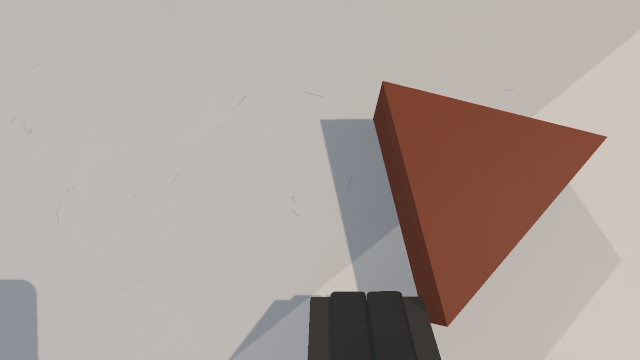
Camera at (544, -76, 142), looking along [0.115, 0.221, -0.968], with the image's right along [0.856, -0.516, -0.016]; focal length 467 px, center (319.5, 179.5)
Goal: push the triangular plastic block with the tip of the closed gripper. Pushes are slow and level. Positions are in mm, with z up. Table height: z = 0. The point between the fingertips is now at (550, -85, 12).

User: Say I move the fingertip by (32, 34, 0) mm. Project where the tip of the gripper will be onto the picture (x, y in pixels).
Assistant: (396, 151)

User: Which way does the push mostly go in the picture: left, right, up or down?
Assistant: up

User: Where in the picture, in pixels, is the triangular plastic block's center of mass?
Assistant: (463, 188)

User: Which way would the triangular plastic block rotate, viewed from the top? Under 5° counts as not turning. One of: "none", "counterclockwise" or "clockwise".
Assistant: clockwise
